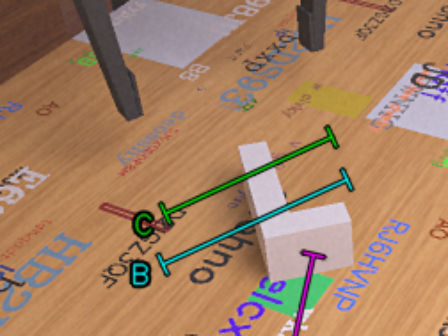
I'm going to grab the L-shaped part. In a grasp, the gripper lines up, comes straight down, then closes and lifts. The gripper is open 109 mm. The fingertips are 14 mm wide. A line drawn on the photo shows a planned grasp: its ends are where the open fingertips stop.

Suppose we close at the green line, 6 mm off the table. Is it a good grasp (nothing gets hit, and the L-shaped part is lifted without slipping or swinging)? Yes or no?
No
